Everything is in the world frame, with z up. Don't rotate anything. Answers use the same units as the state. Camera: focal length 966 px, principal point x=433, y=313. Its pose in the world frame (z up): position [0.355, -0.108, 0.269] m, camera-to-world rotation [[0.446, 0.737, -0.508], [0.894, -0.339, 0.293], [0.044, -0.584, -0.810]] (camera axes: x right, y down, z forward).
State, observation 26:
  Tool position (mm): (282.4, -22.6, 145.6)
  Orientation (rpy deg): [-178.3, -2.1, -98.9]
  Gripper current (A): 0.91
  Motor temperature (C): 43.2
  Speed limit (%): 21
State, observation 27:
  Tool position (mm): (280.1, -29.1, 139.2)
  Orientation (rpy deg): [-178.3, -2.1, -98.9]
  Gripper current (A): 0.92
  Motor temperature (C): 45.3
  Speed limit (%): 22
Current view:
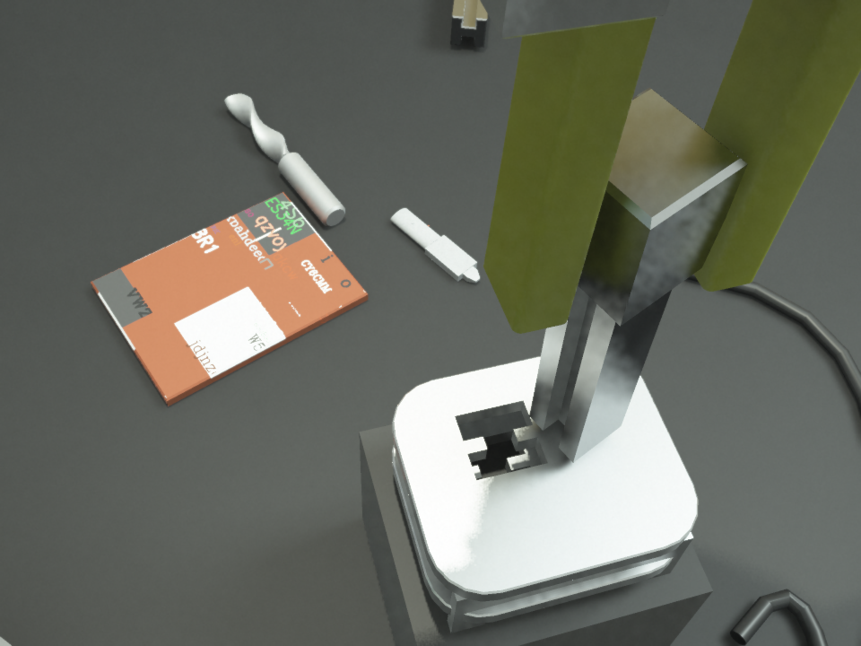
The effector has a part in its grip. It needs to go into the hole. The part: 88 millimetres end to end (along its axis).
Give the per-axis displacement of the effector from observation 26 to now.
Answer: (-2.3, -6.5, -6.4)
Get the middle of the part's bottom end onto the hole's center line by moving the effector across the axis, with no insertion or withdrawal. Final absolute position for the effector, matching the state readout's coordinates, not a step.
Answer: (275.7, -45.4, 139.2)
